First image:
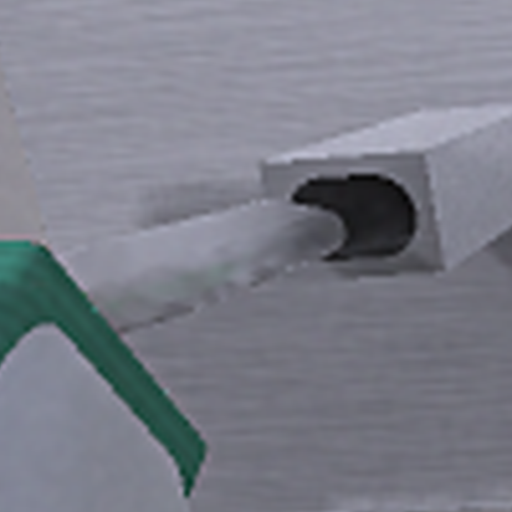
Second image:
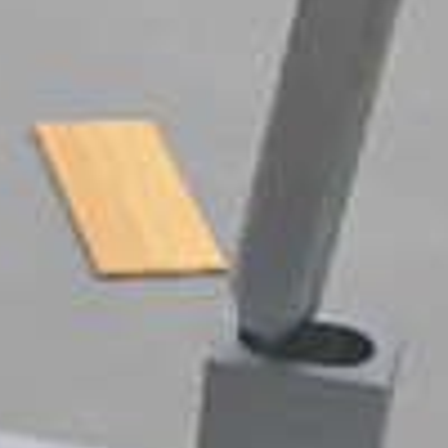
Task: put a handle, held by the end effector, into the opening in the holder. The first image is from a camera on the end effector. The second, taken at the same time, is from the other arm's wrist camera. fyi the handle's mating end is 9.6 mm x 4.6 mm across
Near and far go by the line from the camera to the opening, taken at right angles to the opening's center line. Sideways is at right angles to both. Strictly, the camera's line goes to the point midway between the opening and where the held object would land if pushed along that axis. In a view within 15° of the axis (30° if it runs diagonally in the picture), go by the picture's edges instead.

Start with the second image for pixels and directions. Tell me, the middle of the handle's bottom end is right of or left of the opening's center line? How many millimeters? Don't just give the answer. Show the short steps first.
Leading end at (264, 330), opening at (306, 341)
Gap along the axis ≈ 0.5 mm
Pushed straight in, it lands at (263, 334)
Its miss has a component of 42.7 px left
Scale that way ≈ 10.22 px/mm
Offset = 42.7 / 10.22 = 4.2 mm
=> 4.2 mm left
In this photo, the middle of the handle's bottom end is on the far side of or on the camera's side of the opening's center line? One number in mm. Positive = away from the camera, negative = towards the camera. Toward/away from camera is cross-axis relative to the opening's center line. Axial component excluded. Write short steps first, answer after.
The second image: leading end at (264, 330), opening at (306, 341)
The first image: leading end at (311, 222), opening at (352, 217)
Let g be the gap along the axis, d the offset away from the second image's camera, and s the offset to the right in the second image
s ≈ -4.2 mm
In the second image it looks 0.6 mm out along the axis: 0.88 g + 0.48 d = 0.6
In the first image it looks -1.3 mm across the axis (down is positive): -0.97 d + 0.25 s = -1.3
Solving: g = 0.5 mm, d = 0.3 mm
=> 0.3
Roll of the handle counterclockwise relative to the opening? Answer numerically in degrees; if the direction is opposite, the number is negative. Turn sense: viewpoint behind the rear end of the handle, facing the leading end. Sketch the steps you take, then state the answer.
Across its leading end, its midline runs from (238, 320) to (290, 341)
Matched to the opening, that would run from (236, 322) to (292, 338)
So it's rolled about 16° clockwise
=> -16
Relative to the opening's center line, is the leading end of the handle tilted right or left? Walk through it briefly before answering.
Leading end at (264, 330)
30 mm back along its center line: (338, 43)
If it were straight, that would be at (296, 44)
The difference has a component of 40.9 px right
At about 10.86 px/mm, that's 40.9 / 10.86 = 3.8 mm
Its rear end leans asin(3.8 / 30) = 7° that way, so its leading end points left
=> Left
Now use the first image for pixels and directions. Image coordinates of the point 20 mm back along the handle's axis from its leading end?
(226, 250)
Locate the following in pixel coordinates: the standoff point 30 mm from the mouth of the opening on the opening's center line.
(186, 296)
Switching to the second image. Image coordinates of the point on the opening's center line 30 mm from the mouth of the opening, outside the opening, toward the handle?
(341, 55)
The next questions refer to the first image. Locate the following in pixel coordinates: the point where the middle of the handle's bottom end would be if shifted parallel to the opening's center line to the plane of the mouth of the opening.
(314, 221)
